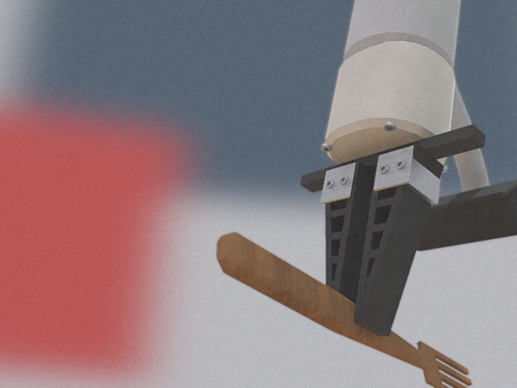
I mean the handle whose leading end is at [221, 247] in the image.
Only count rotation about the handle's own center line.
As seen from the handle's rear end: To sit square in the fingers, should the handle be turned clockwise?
No
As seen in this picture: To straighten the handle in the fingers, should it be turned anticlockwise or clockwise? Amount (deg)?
22.2° clockwise
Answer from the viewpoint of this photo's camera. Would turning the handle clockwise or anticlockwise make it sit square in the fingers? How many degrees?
22.2° clockwise
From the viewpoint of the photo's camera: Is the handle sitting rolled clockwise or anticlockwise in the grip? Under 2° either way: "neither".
Anticlockwise
